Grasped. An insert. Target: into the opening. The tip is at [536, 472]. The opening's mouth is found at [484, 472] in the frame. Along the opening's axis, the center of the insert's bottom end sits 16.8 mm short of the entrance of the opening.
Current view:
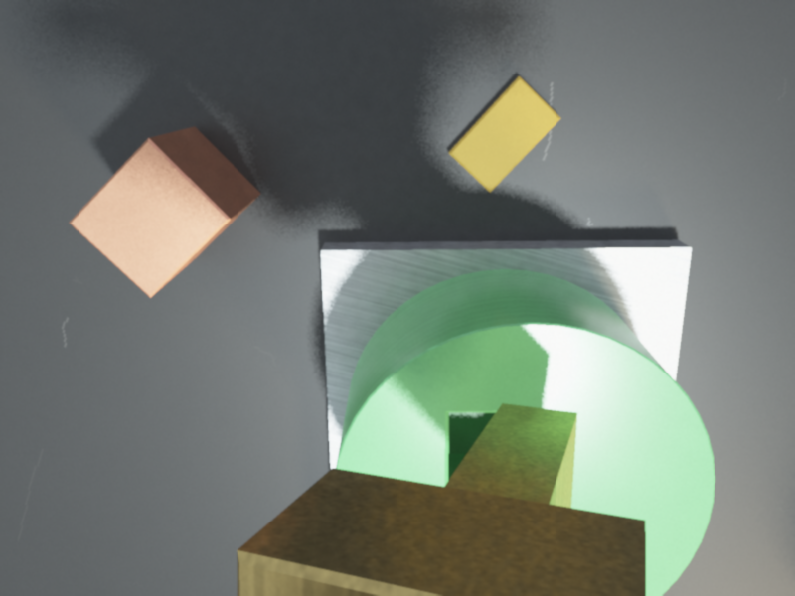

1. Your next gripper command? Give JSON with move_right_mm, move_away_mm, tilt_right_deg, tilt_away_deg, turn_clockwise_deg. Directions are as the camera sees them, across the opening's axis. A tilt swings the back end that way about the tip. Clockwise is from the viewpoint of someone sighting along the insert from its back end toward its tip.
{"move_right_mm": -12.5, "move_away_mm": 7.6, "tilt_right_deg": 15, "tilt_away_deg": 14, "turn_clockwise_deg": 0}
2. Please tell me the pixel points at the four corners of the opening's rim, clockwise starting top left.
[449, 414], [524, 414], [518, 527], [447, 528]
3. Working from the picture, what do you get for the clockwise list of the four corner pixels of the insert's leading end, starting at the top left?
[506, 406], [573, 414], [565, 539], [500, 527]
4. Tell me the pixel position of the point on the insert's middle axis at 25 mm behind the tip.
[518, 517]
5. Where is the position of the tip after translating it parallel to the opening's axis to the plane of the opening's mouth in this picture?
[524, 437]
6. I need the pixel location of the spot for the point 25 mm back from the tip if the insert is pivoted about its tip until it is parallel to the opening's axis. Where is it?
[557, 539]
